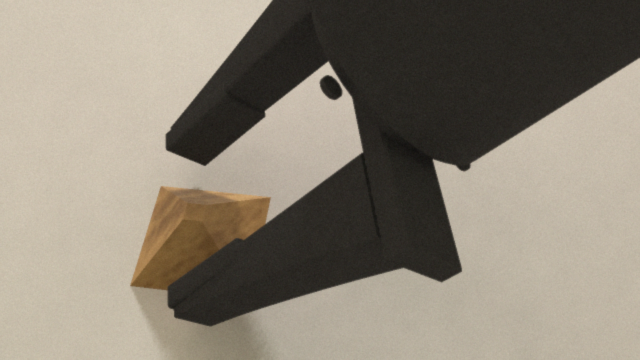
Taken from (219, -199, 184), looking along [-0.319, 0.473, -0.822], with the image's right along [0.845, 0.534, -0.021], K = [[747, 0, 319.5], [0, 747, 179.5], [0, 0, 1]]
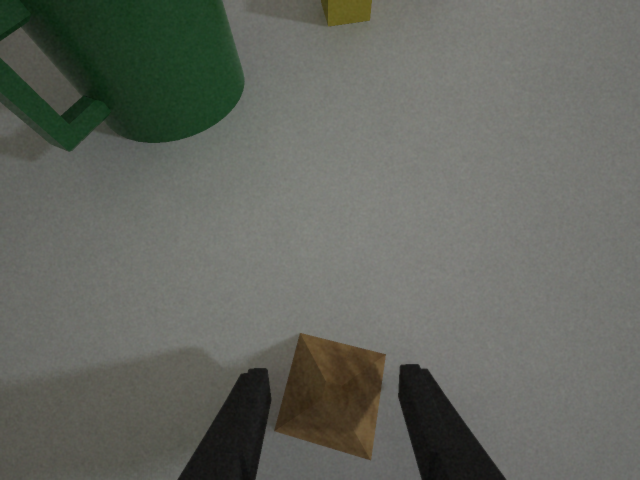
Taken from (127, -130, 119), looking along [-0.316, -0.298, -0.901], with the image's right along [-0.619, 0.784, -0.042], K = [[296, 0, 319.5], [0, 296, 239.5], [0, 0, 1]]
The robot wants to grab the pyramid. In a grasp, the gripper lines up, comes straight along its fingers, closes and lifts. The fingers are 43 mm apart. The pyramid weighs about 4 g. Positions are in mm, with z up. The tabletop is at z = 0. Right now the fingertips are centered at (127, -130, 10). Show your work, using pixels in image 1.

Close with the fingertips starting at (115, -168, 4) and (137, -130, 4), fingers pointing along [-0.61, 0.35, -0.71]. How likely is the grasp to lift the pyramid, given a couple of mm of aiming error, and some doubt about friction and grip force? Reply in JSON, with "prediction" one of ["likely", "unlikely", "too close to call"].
Open fingertips: (66, 317) and (216, 248)
Their height above the table: 4 mm
Way in: a finger hits the pyramid at (234, 274).
Answer: {"prediction": "unlikely"}
